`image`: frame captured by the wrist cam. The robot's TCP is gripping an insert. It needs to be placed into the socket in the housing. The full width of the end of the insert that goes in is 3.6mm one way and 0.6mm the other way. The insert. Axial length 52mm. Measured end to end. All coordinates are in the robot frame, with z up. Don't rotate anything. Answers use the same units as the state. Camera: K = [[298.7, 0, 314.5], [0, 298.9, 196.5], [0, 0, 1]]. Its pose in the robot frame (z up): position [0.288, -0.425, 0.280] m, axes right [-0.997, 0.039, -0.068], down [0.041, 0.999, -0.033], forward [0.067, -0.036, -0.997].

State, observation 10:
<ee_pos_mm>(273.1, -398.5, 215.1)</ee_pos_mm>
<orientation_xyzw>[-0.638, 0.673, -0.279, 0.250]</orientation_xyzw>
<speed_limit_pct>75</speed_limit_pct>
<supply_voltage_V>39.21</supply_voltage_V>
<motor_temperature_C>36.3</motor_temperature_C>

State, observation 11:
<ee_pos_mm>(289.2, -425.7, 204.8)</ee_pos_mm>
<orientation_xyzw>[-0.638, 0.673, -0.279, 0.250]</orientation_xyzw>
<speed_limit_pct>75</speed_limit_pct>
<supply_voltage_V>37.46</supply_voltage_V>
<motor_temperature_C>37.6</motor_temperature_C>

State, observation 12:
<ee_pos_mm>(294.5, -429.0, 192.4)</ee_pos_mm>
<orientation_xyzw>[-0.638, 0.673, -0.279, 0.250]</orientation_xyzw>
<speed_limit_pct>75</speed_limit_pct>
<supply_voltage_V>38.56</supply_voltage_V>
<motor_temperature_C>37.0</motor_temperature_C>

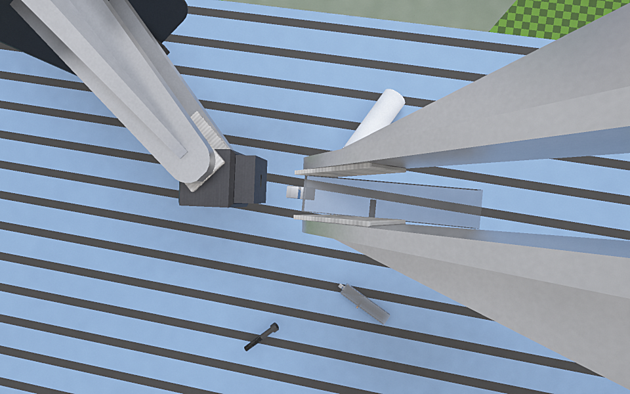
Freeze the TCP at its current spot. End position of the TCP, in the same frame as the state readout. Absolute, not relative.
(294.5, -429.0, 192.4)

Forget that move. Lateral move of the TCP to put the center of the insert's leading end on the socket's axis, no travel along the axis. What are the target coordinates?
(293.7, -432.4, 186.4)
